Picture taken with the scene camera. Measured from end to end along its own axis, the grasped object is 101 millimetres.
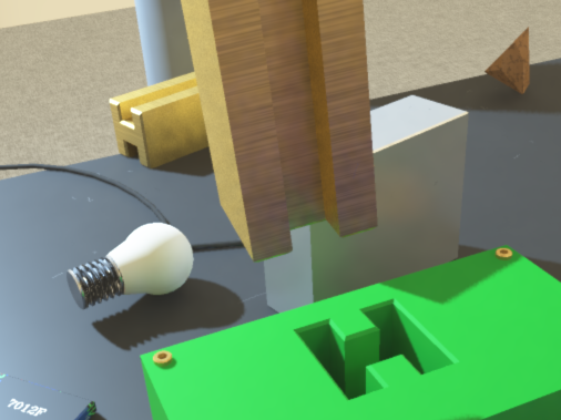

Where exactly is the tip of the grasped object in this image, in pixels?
(295, 218)
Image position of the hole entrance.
(372, 345)
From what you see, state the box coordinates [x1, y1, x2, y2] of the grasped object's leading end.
[229, 181, 366, 261]
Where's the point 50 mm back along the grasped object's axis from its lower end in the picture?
(270, 29)
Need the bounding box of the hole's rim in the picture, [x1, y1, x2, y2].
[302, 301, 447, 395]
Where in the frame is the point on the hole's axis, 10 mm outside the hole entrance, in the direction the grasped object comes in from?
(373, 317)
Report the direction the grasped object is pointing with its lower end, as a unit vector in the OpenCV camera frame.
[0.14, 0.82, 0.55]
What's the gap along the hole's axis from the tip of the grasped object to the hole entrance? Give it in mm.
42.1 mm
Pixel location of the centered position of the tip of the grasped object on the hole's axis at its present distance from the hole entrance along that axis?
(373, 217)
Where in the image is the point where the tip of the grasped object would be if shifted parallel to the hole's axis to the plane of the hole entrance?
(302, 344)
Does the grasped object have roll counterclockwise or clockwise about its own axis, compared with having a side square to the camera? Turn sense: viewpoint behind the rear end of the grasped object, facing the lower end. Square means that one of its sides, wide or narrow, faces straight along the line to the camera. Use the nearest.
counterclockwise
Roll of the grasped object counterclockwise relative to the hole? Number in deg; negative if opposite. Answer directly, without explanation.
-5.4
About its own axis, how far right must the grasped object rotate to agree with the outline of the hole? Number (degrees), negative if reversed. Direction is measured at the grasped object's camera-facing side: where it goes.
5.4
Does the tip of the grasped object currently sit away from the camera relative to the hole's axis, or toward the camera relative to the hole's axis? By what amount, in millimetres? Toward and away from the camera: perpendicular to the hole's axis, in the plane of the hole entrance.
away, 0.7 mm
